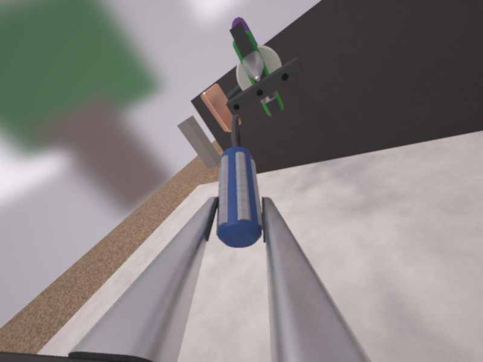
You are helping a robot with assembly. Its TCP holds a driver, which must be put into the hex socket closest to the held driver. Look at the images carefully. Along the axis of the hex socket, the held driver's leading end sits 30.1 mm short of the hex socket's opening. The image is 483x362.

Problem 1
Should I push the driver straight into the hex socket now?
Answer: Not yet. Swing the driver's tail end 5 degrees to the left and 11 degrees toward the top of the picture, pivoting on its tip. Twist it 21 degrees anticlockwise, as seen from its tail end. Move the driver 0.8 mm to the left and 1.6 mm toward the top of the picture. Then slide it straight in.
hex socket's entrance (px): (236, 107)
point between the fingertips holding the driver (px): (239, 199)
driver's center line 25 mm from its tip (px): (235, 132)
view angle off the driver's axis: 28 degrees
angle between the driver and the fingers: 16 degrees
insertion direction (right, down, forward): [0.05, -0.58, 0.81]
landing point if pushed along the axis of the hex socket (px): (237, 108)
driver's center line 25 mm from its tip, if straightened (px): (232, 126)
